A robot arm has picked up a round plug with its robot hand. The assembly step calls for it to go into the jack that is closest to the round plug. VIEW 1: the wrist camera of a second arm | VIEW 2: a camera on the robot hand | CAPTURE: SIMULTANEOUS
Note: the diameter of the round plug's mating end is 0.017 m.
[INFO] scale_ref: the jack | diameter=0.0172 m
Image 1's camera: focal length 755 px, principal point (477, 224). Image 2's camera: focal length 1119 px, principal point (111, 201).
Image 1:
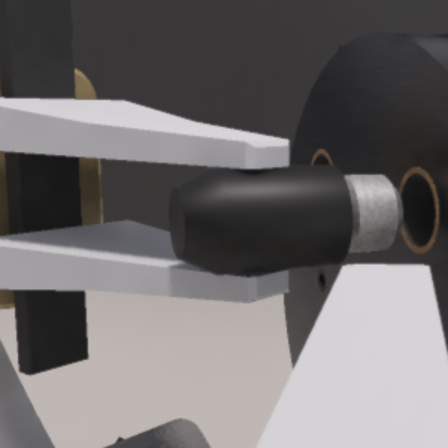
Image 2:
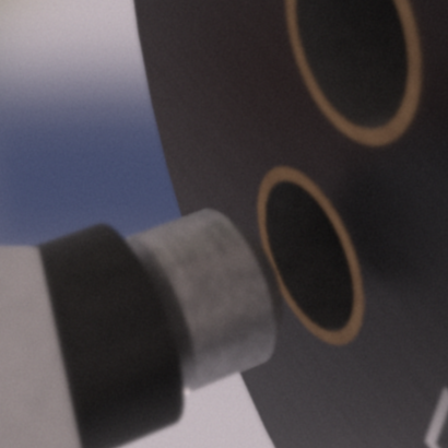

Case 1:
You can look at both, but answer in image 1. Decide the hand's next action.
It's lined up and straight, so guide it straight in.
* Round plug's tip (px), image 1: (390, 211)
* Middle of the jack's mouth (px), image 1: (417, 210)
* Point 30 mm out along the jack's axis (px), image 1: (291, 217)
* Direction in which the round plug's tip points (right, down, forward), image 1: [0.84, -0.06, 0.54]
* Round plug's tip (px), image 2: (252, 277)
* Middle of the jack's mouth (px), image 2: (307, 256)
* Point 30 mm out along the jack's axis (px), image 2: (50, 355)
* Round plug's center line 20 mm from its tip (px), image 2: (80, 344)
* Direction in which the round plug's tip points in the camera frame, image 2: [0.90, -0.31, 0.30]
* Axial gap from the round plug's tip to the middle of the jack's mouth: 6.8 mm
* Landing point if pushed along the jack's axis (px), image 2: (307, 256)
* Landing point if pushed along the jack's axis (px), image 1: (417, 210)
